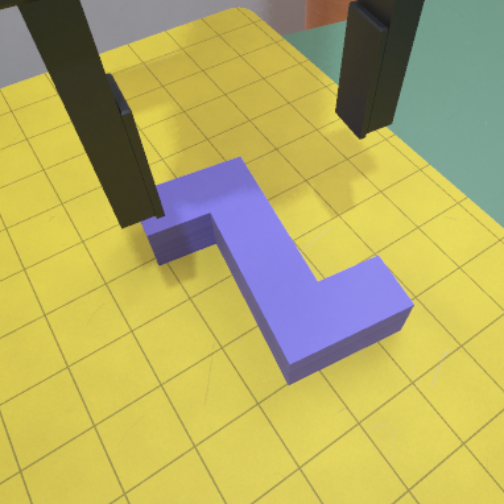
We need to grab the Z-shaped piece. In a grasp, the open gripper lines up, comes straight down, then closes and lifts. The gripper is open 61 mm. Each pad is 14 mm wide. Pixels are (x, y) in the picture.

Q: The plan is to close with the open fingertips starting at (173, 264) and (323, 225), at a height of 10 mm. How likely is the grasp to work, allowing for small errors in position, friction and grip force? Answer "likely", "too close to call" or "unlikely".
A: likely
